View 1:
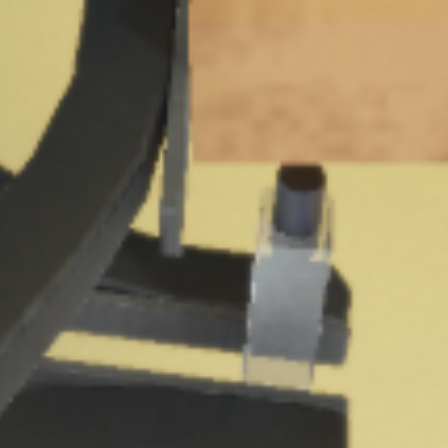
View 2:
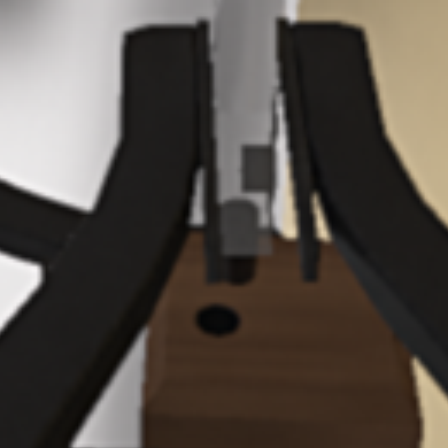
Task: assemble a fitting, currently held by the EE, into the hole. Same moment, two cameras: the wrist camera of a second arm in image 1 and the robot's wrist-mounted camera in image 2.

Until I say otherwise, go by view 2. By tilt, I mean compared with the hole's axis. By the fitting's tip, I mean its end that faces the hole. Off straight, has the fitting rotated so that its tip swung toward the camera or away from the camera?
Away from the camera
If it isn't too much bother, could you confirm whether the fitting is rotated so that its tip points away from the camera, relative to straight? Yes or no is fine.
Yes
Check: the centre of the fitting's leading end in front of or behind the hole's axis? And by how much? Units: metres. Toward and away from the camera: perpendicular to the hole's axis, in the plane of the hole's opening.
in front, 0.0031 m
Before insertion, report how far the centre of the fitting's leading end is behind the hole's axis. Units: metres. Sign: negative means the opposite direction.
-0.0031
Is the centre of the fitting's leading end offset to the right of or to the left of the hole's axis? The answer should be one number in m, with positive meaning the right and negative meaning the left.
+0.0019
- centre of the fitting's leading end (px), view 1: (301, 174)
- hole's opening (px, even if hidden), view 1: (338, 112)
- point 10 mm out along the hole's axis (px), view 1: (337, 194)
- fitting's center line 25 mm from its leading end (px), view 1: (278, 360)
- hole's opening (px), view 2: (217, 320)
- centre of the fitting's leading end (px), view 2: (236, 271)
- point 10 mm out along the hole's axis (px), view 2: (220, 248)
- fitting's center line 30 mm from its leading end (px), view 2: (247, 49)
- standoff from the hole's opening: 0.0095 m
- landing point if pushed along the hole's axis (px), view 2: (233, 339)
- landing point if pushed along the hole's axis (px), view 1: (302, 97)
